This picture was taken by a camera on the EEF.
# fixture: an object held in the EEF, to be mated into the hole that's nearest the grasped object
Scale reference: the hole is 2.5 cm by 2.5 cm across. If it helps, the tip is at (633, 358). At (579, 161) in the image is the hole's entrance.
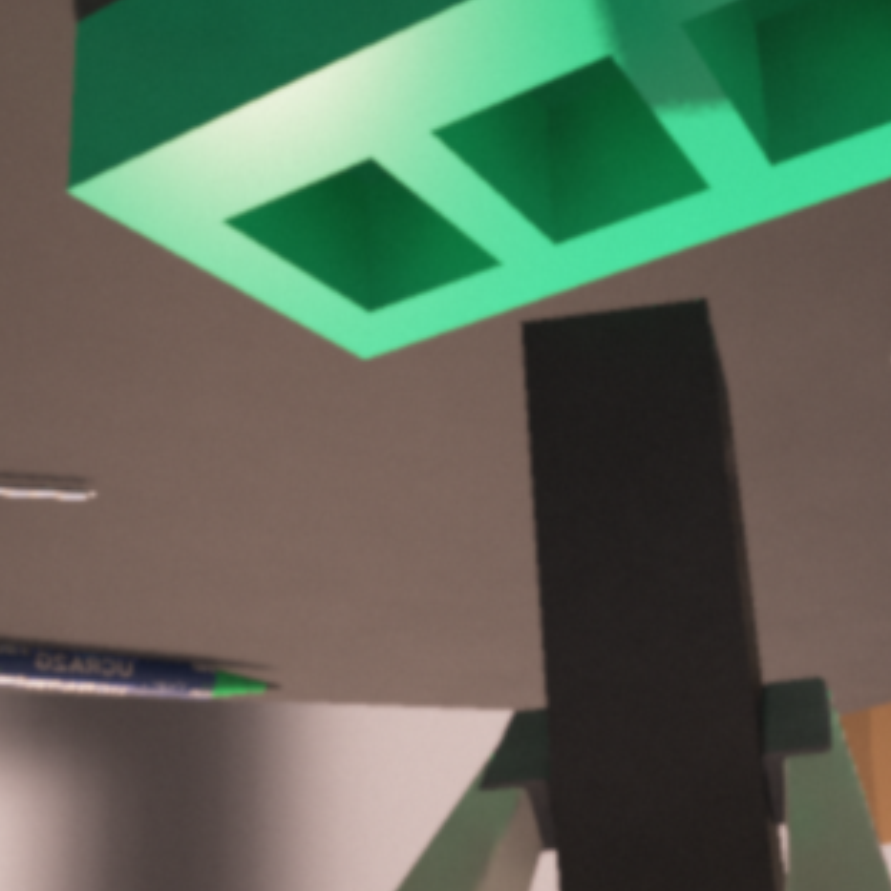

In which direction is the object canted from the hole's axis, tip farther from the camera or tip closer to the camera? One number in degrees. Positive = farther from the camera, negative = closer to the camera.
1.9
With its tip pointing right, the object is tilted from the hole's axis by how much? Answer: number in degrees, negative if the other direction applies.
-0.8
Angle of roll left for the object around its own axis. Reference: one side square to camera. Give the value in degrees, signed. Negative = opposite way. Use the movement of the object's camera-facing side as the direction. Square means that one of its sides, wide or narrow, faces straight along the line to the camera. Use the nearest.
9.0
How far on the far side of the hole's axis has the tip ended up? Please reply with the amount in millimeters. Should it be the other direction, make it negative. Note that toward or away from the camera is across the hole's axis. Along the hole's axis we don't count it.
2.3
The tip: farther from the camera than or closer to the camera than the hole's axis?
Farther
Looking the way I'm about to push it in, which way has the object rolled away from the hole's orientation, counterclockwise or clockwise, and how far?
Clockwise, 19.4°.
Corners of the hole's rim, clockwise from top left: (428, 131), (610, 53), (712, 188), (554, 246)
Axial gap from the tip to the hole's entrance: 26.2 mm
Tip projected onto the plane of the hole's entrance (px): (618, 175)
